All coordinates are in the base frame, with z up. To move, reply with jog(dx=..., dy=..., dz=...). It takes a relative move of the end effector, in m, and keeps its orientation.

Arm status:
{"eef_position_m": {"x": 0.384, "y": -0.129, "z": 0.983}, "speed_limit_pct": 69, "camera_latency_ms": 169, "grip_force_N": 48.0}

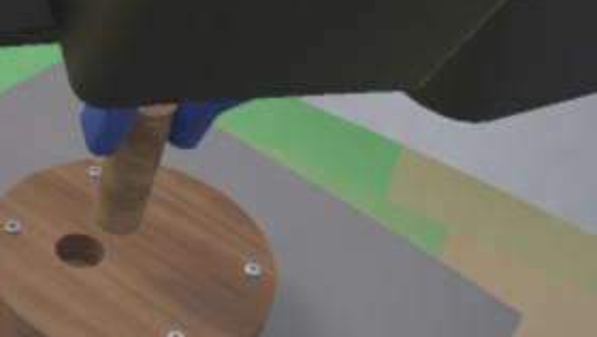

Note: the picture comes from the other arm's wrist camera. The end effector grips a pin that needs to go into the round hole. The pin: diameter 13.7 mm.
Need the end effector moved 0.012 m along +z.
jog(dx=0.000, dy=0.000, dz=0.012)
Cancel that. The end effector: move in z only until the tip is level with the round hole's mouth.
jog(dx=0.000, dy=0.000, dz=-0.020)
